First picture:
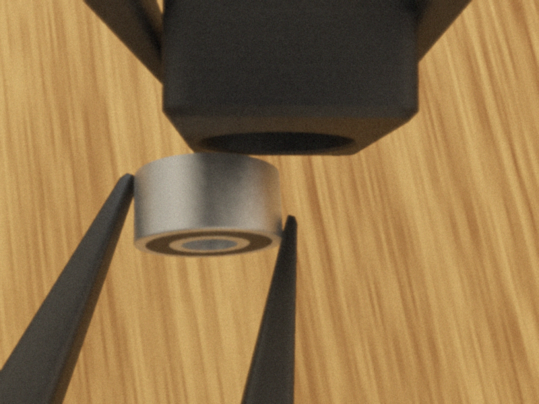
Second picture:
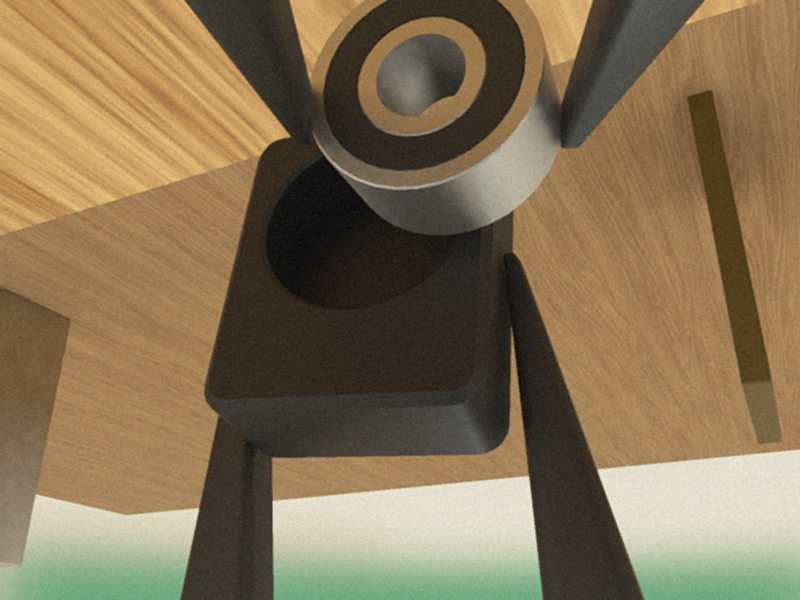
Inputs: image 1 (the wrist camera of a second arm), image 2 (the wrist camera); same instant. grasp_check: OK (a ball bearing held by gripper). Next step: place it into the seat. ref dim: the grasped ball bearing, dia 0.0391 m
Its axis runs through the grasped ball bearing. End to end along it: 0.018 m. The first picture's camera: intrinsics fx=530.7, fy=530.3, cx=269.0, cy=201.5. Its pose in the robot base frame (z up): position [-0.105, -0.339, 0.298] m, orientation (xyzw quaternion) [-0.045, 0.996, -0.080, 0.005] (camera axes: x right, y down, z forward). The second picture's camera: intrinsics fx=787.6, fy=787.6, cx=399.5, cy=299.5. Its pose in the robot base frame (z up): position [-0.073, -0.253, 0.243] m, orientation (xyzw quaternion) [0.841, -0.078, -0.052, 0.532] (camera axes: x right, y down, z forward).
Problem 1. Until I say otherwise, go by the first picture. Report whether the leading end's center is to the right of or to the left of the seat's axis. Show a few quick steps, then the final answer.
Leading end at (208, 178), seat at (276, 145)
Gap along the axis ≈ 7.8 mm
Pushed straight in, it lands at (208, 150)
Its miss has a component of 68.8 px to the left
Scale that way ≈ 3.78 px/mm
Offset = 68.8 / 3.78 = 18.2 mm
So: Left
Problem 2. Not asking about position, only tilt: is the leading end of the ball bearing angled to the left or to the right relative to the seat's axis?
Left
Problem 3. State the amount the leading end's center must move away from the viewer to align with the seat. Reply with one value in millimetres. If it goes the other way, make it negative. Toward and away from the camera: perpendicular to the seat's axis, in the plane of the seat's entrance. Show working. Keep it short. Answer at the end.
The first picture: leading end at (208, 178), seat at (276, 145)
The second picture: leading end at (451, 132), seat at (362, 214)
Let g be the gap along the axis, d the offset away from the first picture's camera, and s the offset to the right in the first picture
s ≈ -18.2 mm
In the first picture it looks 9.0 mm out along the axis: 0.99 g + 0.14 d + 0.01 s = 9.0
In the second picture it looks 5.5 mm out along the axis: 0.68 g + 0.65 d + 0.34 s = 5.5
Solving: g = 7.9 mm, d = 9.7 mm
So: -9.7
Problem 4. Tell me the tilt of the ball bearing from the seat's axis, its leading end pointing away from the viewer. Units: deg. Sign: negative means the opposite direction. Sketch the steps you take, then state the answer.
If it were straight, the ball bearing would be seen about 85° from end-on
It's seen about 72° from end-on
Its rear end leans 85 - 72 = 13° toward the viewer, so its leading end points away from the viewer
So: 13
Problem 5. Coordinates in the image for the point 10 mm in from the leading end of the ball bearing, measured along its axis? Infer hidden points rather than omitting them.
(208, 213)
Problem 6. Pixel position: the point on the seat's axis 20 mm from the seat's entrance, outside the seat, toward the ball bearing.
(277, 223)
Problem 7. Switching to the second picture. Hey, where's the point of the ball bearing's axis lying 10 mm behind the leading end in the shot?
(435, 103)
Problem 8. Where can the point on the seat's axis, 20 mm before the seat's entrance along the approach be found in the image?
(324, 140)
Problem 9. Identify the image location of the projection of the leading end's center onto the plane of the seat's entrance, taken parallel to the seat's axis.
(461, 161)
